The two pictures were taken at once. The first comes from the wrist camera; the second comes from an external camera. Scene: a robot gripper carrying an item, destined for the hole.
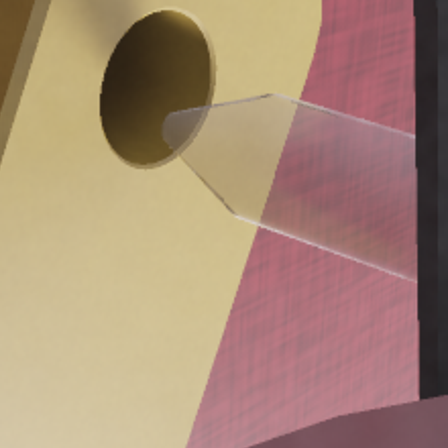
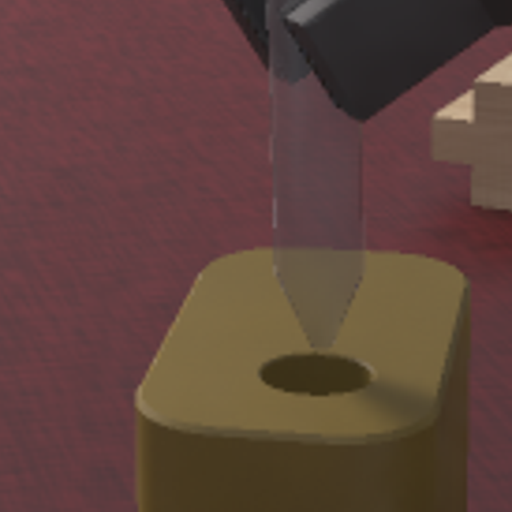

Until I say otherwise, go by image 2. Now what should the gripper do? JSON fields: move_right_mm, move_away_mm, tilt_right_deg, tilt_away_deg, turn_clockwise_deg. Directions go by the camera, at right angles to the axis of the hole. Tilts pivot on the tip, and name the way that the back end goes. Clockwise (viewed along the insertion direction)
{"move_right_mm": -0.5, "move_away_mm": -2.6, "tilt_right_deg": 1, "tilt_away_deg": 1, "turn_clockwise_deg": 0}
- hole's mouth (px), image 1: [160, 89]
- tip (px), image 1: [172, 127]
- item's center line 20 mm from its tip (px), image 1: [376, 195]
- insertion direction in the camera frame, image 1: [-0.83, -0.32, 0.45]
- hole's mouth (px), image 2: [316, 373]
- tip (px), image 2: [321, 345]
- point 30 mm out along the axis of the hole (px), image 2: [317, 127]
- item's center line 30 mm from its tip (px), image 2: [315, 101]
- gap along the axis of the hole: 3 mm
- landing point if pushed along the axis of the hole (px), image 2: [321, 365]
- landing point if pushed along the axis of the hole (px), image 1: [149, 119]
